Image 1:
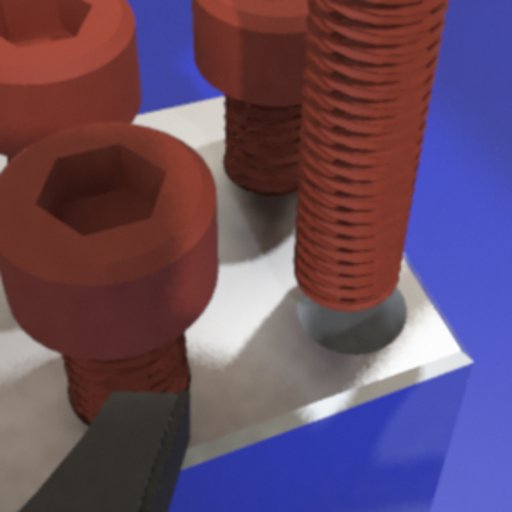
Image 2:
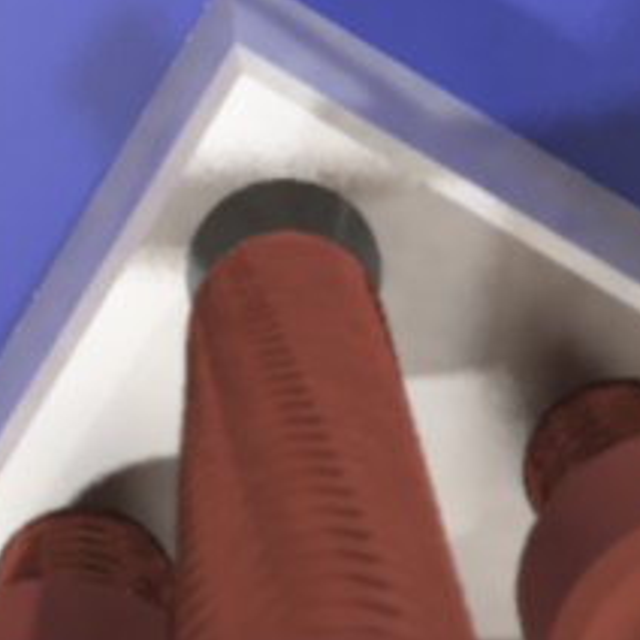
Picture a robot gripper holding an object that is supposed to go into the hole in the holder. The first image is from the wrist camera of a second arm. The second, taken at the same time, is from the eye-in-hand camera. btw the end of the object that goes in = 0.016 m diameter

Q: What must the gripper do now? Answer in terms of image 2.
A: Move the object 2 mm towards the camera. Then slide it straight in.
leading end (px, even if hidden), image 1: (345, 270)
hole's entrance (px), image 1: (352, 308)
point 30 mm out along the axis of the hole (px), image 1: (371, 165)
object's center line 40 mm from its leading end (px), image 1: (372, 51)
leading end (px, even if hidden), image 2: (285, 323)
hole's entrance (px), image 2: (283, 274)
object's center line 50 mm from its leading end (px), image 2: (315, 604)
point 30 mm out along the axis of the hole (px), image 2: (297, 397)
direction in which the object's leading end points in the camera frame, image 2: [-0.01, -0.30, 0.95]
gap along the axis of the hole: 7 mm
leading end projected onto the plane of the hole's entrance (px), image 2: (282, 297)
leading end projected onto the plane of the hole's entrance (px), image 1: (342, 302)
